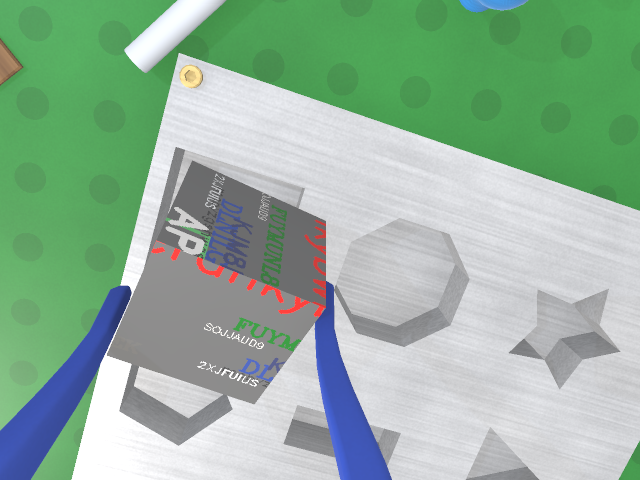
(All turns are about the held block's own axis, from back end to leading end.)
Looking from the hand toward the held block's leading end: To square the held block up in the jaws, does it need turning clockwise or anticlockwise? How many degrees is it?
anticlockwise, 30.4°
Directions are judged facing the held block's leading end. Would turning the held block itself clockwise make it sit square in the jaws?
yes
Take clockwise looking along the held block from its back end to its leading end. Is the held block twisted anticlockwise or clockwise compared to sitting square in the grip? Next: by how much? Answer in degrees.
clockwise, 30.4°
